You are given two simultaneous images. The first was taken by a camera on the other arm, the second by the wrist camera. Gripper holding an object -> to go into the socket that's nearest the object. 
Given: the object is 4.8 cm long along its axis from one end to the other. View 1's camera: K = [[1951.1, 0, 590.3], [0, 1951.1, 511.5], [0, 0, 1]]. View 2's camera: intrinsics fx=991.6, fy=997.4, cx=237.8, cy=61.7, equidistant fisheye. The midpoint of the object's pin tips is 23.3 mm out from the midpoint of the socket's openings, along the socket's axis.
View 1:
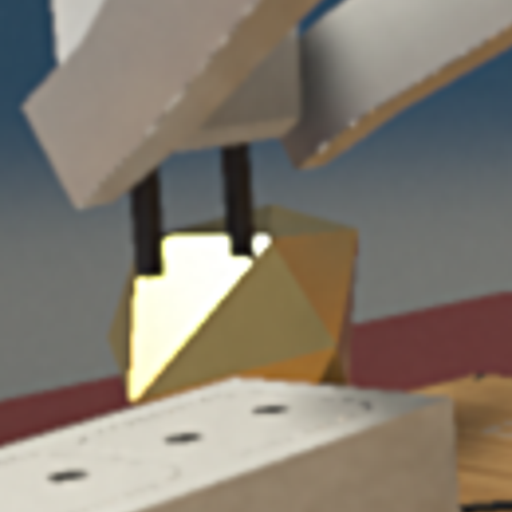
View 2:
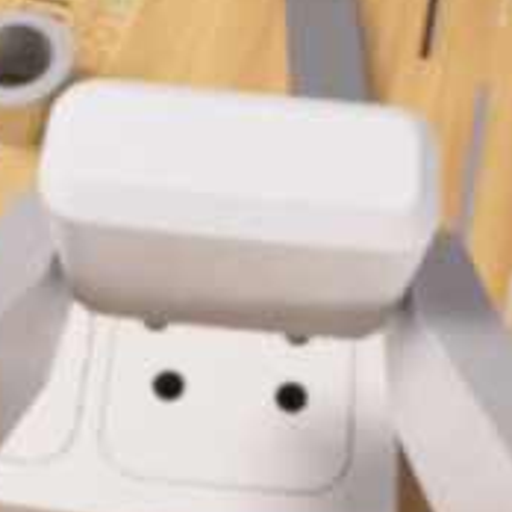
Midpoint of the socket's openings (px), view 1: [228, 423]
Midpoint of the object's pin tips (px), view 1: [198, 268]
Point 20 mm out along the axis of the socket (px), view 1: [214, 289]
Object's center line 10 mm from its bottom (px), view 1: [193, 198]
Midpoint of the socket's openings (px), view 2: [230, 391]
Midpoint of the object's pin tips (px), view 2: [226, 326]
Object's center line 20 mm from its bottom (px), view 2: [232, 268]
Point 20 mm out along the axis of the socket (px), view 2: [235, 345]
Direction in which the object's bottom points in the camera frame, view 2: [-0.04, 0.57, 0.82]
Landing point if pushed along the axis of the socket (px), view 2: [221, 382]
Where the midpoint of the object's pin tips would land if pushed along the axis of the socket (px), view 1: [214, 425]
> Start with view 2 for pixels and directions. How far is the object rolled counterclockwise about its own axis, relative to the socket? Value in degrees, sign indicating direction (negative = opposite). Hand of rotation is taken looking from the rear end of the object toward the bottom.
0
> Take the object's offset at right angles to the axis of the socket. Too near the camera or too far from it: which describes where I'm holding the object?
Too far from it.
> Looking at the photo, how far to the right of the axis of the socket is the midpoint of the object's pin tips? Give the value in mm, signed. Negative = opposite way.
-1.5
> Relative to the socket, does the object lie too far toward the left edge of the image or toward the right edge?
It lies too far toward the left edge.
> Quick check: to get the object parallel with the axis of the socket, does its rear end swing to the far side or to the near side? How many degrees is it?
3° to the far side
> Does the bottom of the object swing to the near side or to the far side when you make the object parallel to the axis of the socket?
Near side
